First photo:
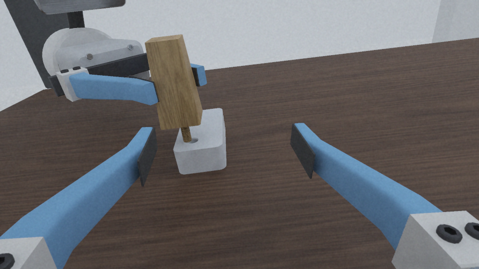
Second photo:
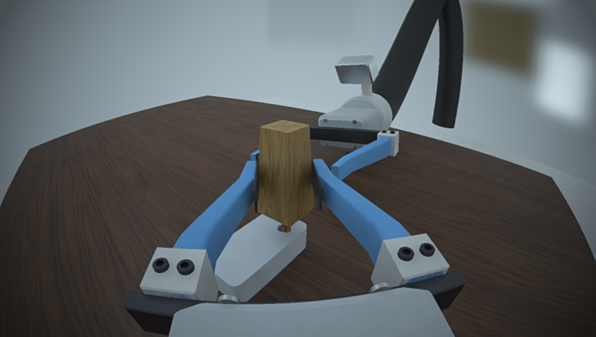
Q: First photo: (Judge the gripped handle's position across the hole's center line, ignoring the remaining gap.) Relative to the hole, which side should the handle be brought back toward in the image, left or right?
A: Right
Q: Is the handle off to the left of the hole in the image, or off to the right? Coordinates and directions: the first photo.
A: It's off to the left.
